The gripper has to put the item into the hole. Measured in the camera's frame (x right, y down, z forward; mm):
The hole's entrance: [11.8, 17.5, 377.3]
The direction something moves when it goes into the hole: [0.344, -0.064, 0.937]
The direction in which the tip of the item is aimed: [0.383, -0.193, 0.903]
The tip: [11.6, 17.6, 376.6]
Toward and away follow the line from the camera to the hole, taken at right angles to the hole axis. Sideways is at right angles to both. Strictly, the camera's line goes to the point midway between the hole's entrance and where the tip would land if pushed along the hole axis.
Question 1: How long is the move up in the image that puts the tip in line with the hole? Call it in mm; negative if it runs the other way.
0.0
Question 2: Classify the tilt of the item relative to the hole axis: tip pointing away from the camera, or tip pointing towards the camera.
Towards
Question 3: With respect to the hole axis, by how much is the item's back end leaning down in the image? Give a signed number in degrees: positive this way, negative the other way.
6.2
